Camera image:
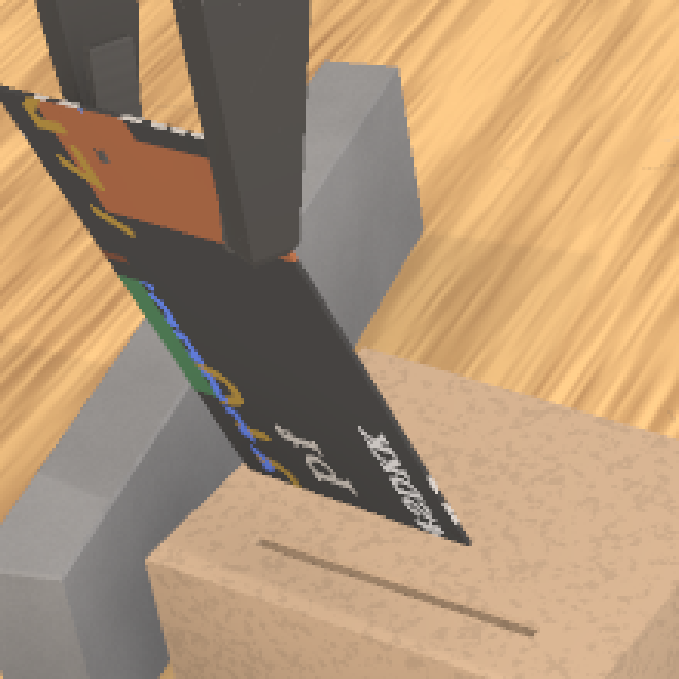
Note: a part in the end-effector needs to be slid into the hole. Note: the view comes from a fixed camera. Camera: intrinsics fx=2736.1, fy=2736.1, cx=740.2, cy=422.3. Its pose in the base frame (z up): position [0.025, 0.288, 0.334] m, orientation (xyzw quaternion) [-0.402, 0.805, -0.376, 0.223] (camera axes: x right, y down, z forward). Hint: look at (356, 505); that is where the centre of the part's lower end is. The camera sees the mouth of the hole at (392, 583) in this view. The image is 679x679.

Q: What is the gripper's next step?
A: Swing the part's tail end 17 degrees right, pivoting on its tip. Roll it 9 degrees counterclockwise, as seen from its tail end. Move the part 0.33 cm right and 0.81 cm toward the camera. Then push it straight in.

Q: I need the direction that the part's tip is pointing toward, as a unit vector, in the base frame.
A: [-0.09, -0.28, -0.96]

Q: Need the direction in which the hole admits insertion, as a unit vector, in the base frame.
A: [0.00, 0.00, -1.00]

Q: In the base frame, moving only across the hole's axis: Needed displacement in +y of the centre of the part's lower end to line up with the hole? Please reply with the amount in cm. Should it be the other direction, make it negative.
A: 0.00

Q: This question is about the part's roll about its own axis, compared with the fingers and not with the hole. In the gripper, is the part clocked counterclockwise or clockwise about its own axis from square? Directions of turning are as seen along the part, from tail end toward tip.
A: Counterclockwise

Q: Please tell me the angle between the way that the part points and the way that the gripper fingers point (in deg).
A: 22

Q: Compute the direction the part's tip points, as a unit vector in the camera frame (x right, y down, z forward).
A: [0.33, 0.68, 0.65]

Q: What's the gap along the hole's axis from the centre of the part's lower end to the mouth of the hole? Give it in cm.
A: 1.10 cm

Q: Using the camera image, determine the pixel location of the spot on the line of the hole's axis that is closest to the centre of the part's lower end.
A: (382, 532)

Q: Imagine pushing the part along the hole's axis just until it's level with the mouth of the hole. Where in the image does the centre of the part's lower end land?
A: (366, 556)
